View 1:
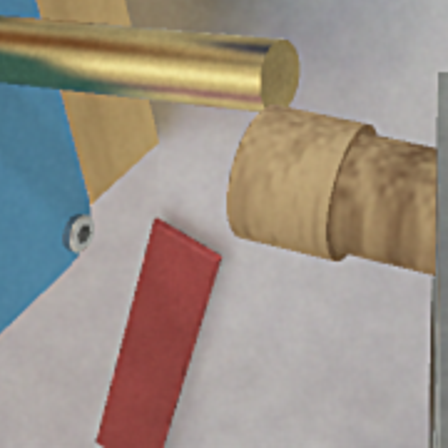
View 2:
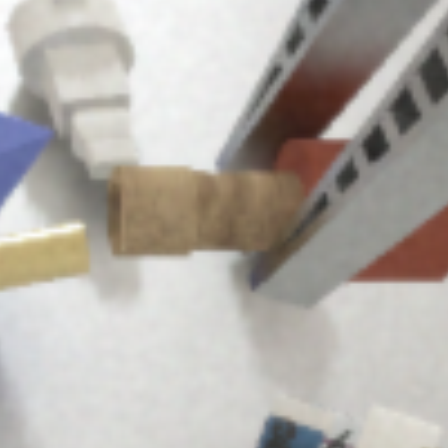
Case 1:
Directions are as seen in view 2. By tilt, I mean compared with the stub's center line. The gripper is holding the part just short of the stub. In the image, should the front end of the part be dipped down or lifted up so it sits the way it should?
down
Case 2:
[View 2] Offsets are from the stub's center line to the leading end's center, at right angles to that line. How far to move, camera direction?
13.4 mm away from the camera.
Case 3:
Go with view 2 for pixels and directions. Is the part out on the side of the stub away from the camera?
No
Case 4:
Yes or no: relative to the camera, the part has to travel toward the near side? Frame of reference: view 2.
No
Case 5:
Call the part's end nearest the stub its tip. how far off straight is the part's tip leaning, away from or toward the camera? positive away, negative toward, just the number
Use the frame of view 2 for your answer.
+3°
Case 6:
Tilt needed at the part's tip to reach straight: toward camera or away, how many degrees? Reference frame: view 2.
Toward, 3°
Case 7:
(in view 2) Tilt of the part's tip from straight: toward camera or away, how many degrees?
Away, 3°
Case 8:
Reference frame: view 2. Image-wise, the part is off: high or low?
High
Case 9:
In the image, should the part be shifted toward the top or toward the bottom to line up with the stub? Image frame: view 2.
Toward the bottom
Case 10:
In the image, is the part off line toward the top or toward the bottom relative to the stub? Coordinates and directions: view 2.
Toward the top
